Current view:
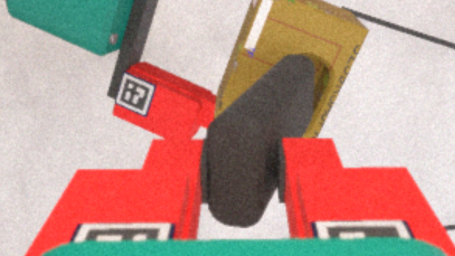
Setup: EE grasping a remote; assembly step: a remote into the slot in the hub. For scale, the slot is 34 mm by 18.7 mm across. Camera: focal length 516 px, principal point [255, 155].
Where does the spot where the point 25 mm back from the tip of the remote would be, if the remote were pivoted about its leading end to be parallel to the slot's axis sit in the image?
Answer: [302, 113]

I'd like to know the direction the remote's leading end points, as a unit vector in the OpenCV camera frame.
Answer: [0.24, -0.35, 0.91]

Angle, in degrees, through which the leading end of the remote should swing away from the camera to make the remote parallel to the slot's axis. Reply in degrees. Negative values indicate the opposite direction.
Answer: -10

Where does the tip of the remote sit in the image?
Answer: [295, 91]

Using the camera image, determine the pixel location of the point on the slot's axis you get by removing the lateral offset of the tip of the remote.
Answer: [299, 99]

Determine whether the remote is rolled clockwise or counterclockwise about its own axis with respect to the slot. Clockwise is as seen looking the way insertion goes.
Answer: Counterclockwise

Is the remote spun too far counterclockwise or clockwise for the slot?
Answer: Counterclockwise

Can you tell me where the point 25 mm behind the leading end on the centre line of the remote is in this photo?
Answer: [283, 107]

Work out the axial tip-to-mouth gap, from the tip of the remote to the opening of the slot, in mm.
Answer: 3.5

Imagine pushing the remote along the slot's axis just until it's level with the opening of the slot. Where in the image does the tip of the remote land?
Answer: [294, 88]

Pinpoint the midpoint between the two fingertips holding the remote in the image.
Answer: [243, 157]

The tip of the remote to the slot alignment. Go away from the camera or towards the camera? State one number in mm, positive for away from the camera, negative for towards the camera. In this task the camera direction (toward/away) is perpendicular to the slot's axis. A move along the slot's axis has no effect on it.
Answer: +4.0

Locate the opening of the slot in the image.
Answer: [298, 96]

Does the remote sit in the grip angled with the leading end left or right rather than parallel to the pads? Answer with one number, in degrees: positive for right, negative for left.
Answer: +15

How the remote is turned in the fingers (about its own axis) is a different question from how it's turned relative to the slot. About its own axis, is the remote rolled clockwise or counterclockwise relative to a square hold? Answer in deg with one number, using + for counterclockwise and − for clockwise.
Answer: -1

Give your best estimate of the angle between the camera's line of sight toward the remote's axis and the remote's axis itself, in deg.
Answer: 17

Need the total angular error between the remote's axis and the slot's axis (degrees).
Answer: 16

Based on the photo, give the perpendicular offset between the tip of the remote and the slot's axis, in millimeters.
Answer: 4.1
